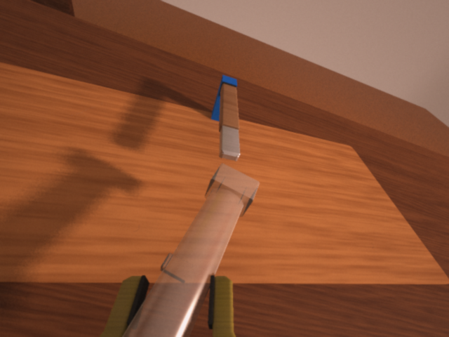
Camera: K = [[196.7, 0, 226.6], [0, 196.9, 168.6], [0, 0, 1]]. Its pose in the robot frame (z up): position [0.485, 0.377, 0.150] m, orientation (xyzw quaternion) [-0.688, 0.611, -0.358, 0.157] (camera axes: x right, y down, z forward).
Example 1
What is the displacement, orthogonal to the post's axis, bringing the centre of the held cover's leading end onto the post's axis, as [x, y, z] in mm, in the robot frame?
[0.0, 2.9, -3.1]
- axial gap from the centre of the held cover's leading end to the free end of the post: 25.2 mm
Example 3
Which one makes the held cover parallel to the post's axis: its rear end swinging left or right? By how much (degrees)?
21.1° right
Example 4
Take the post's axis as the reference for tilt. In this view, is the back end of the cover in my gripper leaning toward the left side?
Yes
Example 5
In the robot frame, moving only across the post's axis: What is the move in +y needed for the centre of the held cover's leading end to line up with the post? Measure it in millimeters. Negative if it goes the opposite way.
2.9
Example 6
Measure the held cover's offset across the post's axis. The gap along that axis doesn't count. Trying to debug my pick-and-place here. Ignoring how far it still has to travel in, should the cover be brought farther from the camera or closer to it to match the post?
Farther
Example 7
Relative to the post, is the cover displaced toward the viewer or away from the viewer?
Toward the viewer
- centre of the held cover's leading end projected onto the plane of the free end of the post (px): [234, 155]
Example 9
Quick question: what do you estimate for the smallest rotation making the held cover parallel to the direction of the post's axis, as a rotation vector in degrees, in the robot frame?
[0, 1, 22]
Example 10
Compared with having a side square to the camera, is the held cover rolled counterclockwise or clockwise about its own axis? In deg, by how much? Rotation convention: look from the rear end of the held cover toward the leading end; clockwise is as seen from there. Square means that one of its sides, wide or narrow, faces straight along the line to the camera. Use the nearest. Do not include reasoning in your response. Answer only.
0.0°
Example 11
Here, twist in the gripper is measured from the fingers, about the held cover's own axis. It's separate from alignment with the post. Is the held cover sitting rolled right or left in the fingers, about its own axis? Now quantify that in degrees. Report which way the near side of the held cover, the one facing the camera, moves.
16.9° right
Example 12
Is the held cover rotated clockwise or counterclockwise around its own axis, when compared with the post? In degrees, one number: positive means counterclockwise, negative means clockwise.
1.2
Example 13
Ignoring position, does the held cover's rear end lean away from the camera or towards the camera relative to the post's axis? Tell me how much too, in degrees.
7.4° towards
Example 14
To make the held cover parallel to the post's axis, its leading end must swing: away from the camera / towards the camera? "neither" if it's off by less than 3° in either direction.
towards
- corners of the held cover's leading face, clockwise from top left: [221, 162], [260, 181], [248, 200], [214, 182]
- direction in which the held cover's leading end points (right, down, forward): [0.36, -0.60, 0.71]
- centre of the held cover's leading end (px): [235, 182]
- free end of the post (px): [229, 157]
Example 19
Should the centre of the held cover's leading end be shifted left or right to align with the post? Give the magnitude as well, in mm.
3.8 mm left
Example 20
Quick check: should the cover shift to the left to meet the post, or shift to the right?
It should shift to the left.
